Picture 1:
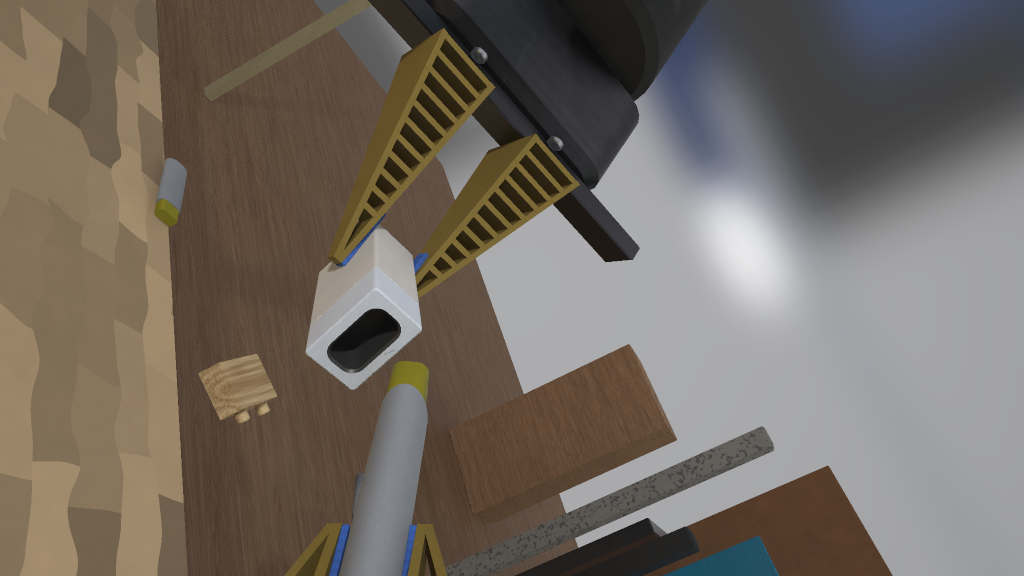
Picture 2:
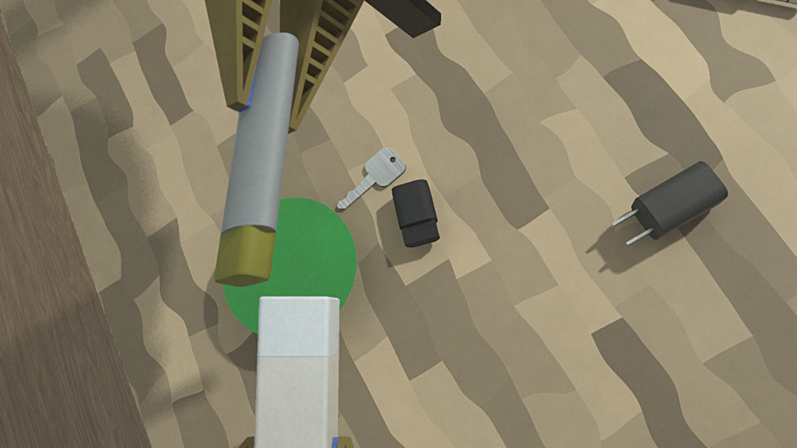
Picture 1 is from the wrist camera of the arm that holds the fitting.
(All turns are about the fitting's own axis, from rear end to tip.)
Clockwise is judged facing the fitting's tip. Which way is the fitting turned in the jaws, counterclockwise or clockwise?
counterclockwise

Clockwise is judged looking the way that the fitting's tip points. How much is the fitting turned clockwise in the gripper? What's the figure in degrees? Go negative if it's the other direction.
7.0
